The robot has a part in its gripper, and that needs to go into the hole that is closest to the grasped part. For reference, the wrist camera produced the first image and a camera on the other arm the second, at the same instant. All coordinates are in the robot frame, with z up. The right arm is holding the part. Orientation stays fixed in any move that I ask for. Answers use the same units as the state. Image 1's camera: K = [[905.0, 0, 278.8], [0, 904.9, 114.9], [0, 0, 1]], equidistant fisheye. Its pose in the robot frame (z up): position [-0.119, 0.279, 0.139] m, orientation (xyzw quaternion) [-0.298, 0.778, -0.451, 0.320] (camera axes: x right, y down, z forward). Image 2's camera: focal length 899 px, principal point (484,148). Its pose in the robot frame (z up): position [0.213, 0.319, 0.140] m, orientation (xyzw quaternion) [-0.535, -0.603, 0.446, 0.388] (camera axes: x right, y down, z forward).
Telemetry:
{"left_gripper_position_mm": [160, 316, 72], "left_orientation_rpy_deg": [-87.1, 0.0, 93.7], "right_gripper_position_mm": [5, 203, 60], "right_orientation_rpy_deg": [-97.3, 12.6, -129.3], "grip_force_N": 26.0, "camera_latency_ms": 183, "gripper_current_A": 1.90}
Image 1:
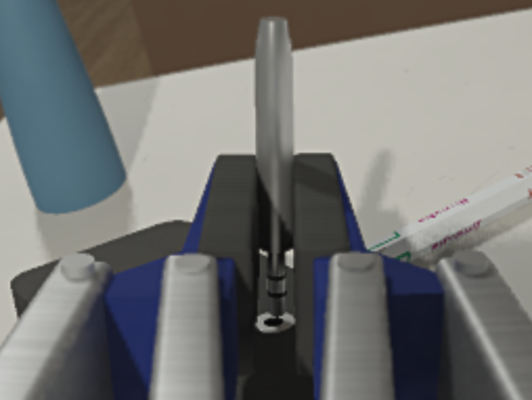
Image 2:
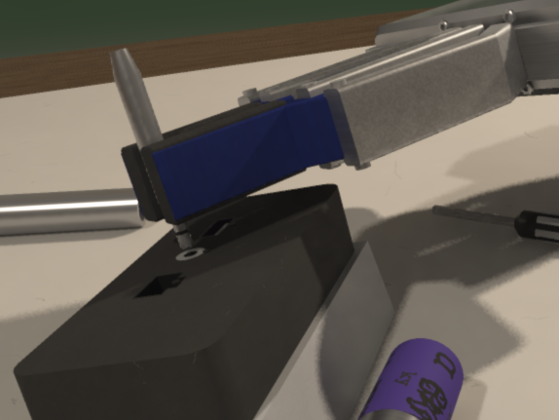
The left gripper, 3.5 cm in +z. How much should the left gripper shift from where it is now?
[0, 0, 35]
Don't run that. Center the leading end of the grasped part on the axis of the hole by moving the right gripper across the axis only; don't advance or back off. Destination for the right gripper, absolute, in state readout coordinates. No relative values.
[6, 204, 60]
